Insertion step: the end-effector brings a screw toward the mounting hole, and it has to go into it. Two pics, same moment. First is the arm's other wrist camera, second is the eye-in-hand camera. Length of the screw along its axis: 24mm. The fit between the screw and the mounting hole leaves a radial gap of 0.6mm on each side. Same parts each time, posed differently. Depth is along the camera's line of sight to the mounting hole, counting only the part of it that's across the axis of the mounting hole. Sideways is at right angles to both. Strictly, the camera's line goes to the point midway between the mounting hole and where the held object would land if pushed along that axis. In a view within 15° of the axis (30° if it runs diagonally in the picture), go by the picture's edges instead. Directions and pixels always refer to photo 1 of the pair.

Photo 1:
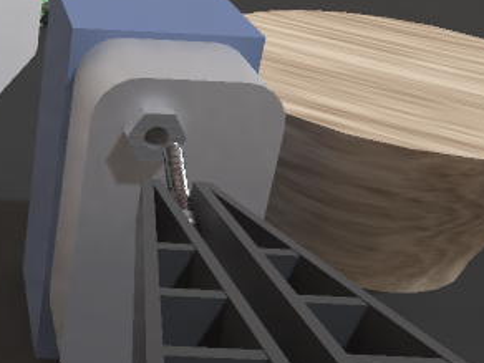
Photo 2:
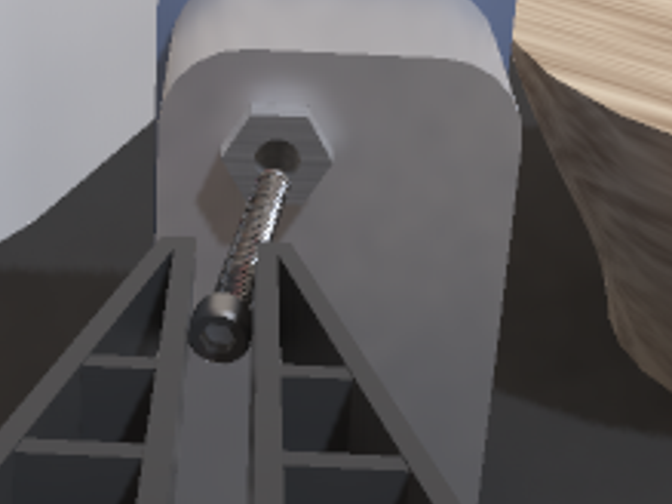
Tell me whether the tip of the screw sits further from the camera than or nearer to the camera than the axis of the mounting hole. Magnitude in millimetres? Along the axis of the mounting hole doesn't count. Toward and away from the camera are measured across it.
3.1 mm nearer
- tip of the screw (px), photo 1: (172,150)

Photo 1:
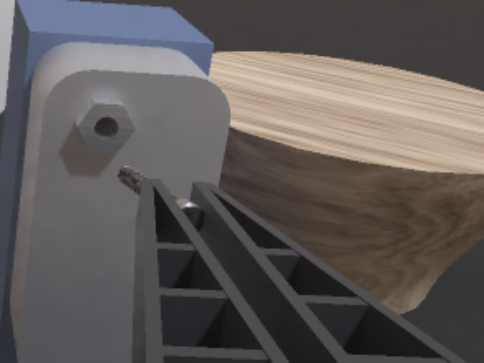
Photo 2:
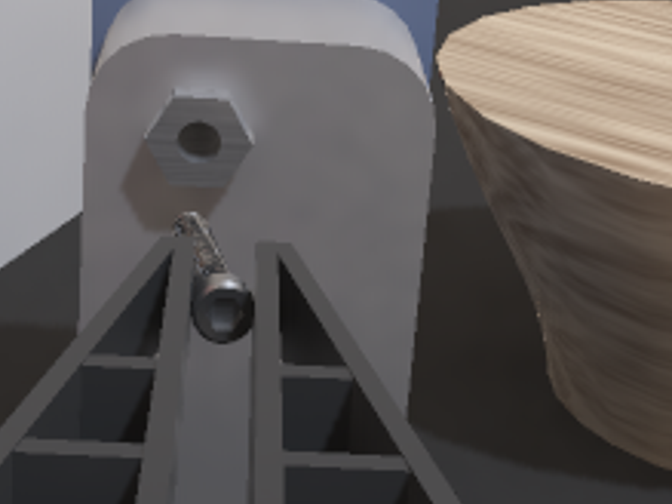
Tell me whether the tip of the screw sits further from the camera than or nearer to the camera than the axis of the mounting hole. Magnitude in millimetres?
1.0 mm further
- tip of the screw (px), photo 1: (126,174)

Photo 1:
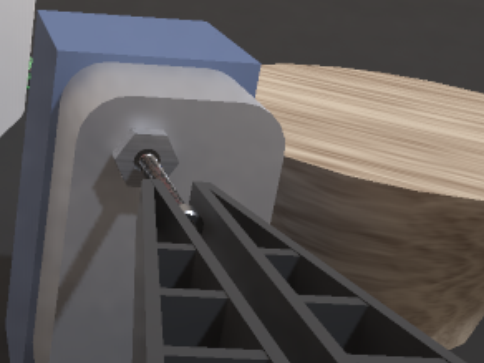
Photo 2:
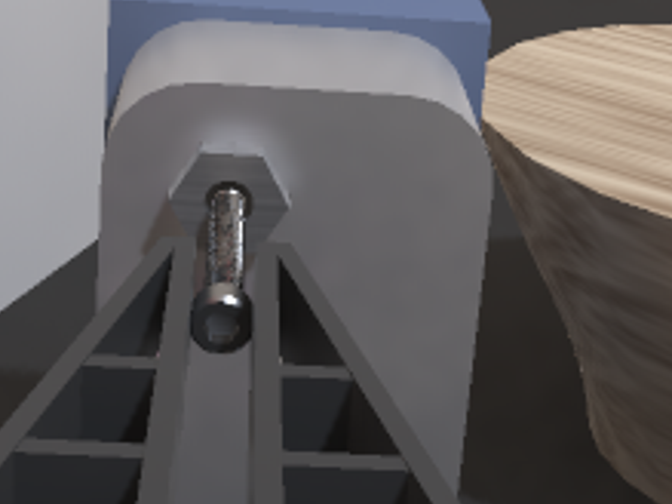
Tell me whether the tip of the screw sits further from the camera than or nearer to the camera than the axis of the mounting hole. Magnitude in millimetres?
0.0 mm
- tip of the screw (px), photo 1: (147,161)
